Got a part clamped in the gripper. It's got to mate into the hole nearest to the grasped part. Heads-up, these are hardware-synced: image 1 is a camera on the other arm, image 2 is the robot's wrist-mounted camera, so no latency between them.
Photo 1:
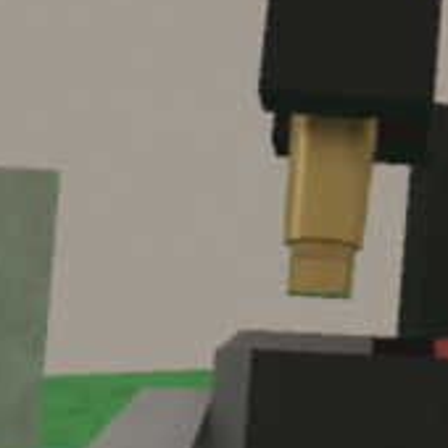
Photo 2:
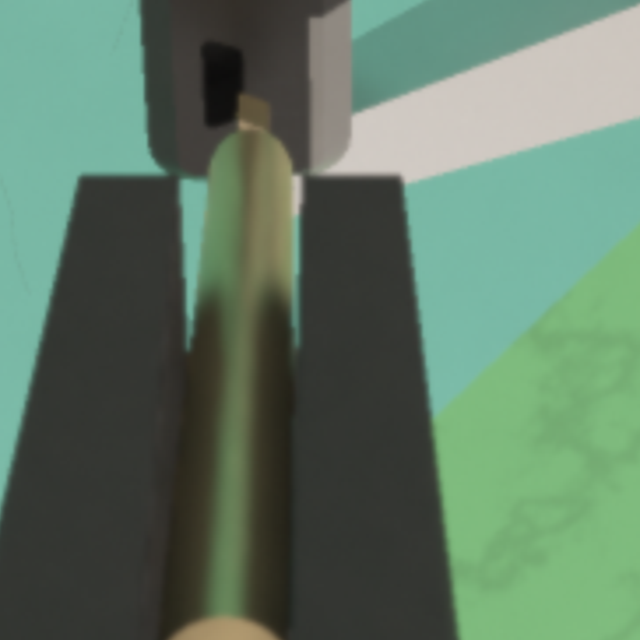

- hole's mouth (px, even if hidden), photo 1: (322,343)
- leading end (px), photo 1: (317,295)
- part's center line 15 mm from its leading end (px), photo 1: (332,144)
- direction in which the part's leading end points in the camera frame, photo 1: [-0.09, 0.93, -0.36]
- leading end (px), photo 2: (253,132)
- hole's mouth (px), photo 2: (223,84)
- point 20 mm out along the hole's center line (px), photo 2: (235,295)
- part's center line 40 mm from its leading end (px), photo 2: (228,614)
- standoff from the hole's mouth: 4 mm
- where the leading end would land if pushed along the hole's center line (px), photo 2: (250,91)
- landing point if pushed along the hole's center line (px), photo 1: (314,340)
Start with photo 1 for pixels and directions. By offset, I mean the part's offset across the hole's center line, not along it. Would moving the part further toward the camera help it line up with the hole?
No
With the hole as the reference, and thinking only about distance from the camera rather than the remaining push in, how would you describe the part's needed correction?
Further from the camera
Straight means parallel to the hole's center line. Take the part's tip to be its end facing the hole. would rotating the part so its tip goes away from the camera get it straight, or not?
yes
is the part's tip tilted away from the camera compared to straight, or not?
no
